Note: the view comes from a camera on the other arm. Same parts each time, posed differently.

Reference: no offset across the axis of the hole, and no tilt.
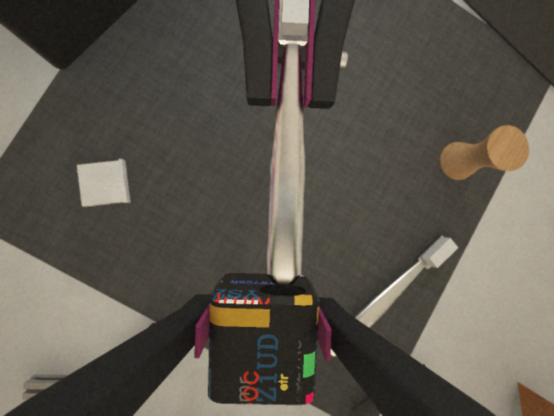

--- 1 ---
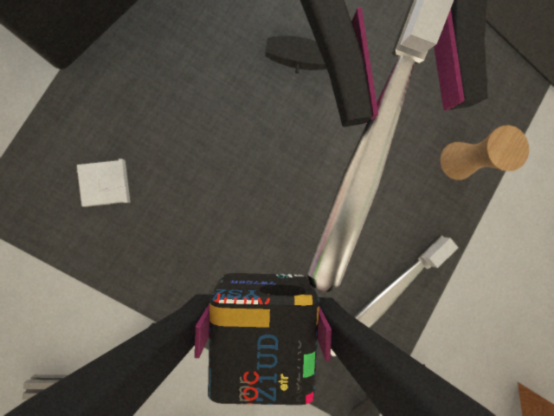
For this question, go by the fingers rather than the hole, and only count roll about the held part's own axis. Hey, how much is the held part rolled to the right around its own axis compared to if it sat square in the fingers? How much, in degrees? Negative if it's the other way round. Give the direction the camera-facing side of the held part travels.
-2
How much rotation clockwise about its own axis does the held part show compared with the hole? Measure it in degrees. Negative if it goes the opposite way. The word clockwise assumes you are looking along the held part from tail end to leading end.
0
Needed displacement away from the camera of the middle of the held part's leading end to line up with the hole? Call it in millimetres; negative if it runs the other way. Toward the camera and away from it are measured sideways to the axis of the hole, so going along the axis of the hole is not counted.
-1.9
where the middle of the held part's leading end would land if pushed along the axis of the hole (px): (319, 290)

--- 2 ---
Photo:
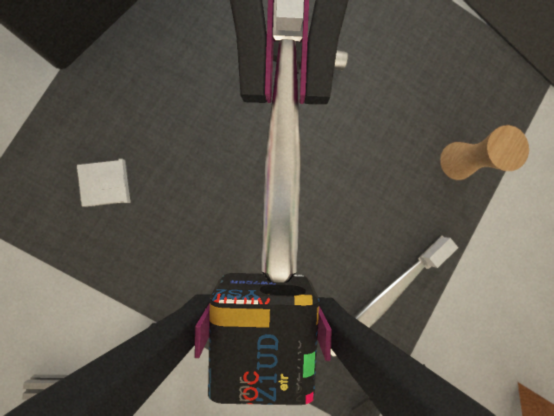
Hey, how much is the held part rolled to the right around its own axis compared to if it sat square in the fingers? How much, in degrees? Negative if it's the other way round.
+4
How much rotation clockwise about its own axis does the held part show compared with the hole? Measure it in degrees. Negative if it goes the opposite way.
0
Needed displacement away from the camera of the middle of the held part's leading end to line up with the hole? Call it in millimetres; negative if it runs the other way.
+1.1
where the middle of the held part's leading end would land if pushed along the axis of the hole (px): (278, 290)
